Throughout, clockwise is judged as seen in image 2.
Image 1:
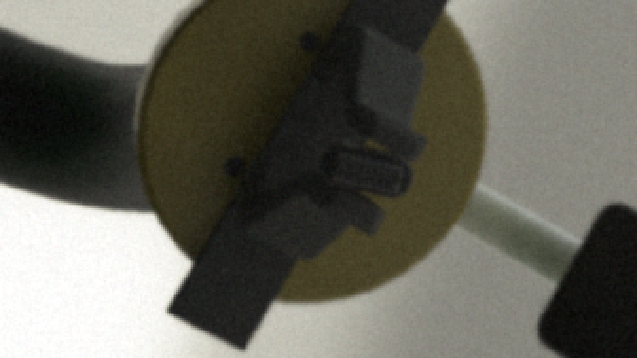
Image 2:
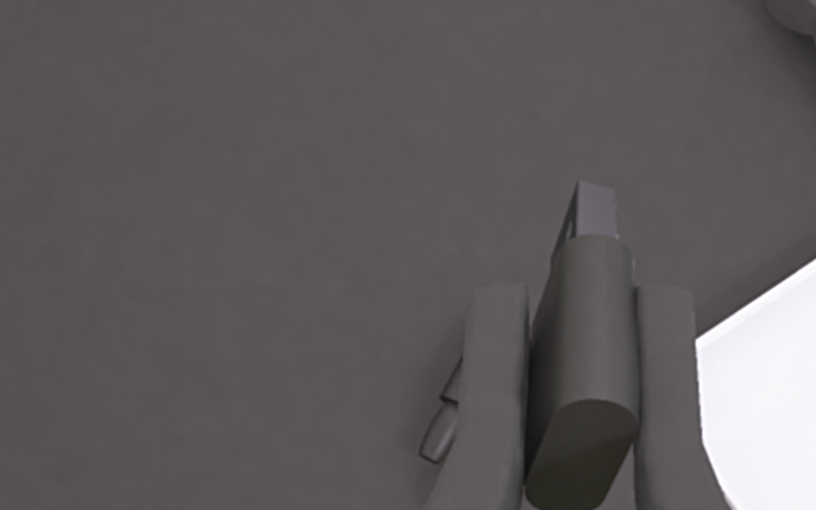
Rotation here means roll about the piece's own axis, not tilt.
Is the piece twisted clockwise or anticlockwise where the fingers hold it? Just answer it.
Clockwise
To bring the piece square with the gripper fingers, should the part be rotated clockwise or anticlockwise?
Anticlockwise
